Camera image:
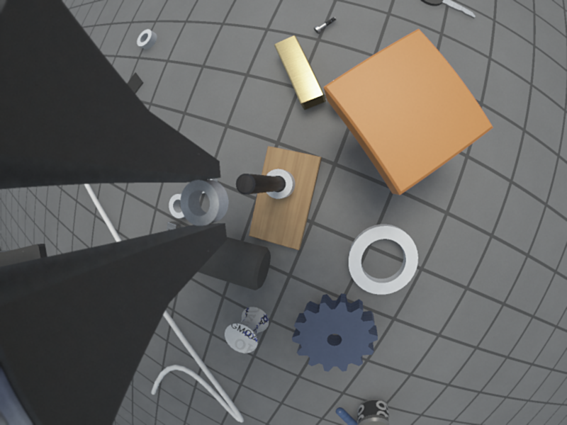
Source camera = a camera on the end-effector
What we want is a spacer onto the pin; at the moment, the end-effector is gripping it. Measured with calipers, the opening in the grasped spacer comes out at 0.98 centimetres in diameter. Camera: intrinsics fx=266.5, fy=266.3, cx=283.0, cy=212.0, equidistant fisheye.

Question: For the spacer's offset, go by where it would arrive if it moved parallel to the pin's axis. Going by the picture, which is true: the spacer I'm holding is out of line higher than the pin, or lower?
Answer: lower
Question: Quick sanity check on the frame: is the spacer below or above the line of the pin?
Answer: Below
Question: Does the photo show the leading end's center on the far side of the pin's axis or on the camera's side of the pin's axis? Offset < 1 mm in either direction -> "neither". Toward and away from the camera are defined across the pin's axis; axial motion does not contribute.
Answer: far side
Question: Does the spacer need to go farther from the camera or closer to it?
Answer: Closer to the camera, by 13.4 mm.
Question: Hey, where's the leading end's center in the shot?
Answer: (209, 201)
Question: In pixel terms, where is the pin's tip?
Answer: (244, 184)
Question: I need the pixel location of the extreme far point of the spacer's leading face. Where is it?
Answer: (191, 202)
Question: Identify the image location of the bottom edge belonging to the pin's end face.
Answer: (245, 192)
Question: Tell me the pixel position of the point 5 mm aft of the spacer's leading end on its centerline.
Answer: (203, 202)
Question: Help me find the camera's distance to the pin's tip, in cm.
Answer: 10.7 cm
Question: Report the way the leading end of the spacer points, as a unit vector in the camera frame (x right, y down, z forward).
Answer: [0.24, -0.12, 0.96]
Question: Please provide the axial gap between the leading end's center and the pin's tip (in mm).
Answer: 5.7 mm
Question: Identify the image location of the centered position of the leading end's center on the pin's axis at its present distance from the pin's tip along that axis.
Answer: (238, 184)
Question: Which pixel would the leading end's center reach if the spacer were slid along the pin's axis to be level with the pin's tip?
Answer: (216, 200)
